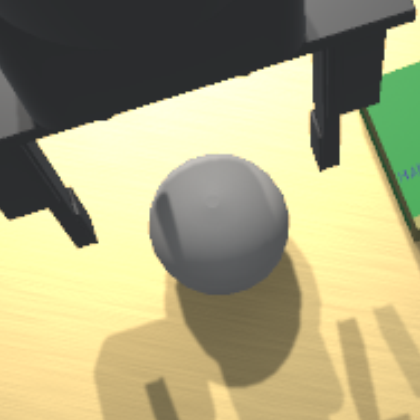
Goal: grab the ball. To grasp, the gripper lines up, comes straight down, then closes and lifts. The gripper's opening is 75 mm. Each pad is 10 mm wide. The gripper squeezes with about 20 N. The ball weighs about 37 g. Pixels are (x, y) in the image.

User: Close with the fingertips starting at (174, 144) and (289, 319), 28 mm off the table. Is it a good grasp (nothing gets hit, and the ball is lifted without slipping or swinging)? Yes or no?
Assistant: Yes
